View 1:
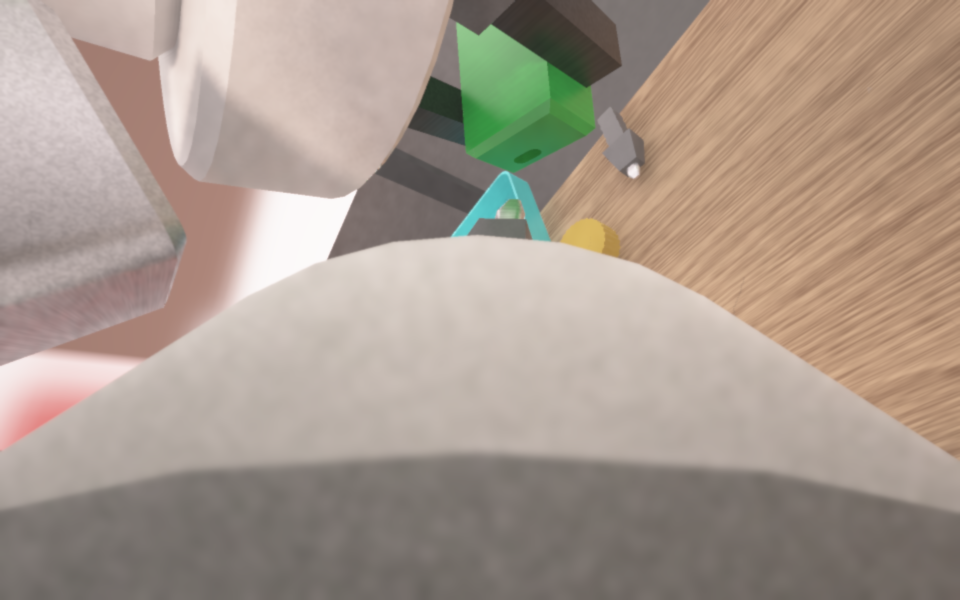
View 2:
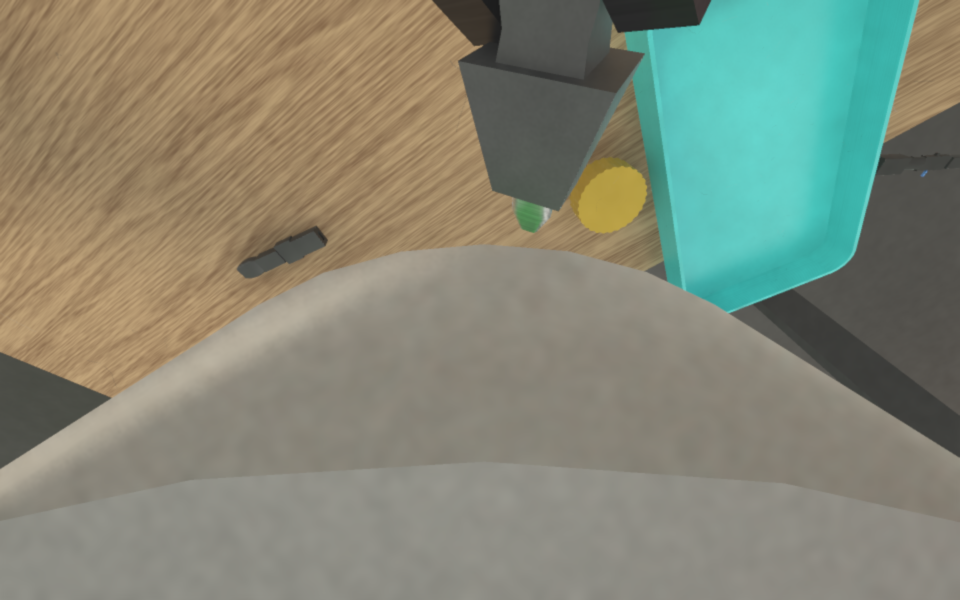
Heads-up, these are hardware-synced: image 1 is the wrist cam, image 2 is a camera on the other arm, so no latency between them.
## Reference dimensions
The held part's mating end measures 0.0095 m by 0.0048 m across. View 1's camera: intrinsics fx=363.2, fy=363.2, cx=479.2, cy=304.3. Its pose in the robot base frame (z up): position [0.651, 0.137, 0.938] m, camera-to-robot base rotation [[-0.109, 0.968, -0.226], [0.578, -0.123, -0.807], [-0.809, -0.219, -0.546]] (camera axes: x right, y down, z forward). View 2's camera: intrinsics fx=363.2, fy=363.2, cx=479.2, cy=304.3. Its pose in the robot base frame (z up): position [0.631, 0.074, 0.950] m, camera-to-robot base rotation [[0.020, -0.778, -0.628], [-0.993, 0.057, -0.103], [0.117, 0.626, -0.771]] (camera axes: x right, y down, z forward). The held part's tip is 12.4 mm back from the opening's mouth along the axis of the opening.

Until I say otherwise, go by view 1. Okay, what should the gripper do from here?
Tilt the held part's back end 16.1° to the right and 18.7° away from the viewer, pivoting on its tip. Roll it 27.0° anticlockwise, as seen from its back end. Shift the held part 5.4 mm to the right and 4.3 mm toward the viewer. Then slide it straight in.

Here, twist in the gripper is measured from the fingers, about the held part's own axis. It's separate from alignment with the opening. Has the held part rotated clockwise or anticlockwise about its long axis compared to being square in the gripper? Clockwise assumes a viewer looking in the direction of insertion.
Anticlockwise

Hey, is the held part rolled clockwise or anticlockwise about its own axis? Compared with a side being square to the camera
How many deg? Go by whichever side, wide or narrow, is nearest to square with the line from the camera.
23.2° anticlockwise

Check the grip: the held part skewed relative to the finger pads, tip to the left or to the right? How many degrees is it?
14.6° right

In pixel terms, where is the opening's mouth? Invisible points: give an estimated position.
(527, 156)

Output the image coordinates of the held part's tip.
(514, 201)

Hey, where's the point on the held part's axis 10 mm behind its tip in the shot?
(507, 226)

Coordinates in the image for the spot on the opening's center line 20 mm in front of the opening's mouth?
(533, 217)

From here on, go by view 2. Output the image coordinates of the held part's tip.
(528, 228)

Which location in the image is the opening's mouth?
(499, 275)

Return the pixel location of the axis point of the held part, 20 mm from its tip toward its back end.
(540, 148)

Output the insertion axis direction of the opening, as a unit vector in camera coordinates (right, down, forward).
[0.01, 0.90, 0.44]

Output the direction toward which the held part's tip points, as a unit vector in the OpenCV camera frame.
[-0.02, 0.64, 0.77]

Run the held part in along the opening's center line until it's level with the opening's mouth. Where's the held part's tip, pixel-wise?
(526, 275)

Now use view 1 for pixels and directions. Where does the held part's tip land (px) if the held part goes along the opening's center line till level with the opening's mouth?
(511, 165)

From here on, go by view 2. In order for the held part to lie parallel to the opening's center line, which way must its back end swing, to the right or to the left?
Left

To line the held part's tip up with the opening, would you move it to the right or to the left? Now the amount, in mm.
6.9 mm left

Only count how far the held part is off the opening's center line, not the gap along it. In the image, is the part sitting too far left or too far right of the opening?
Right
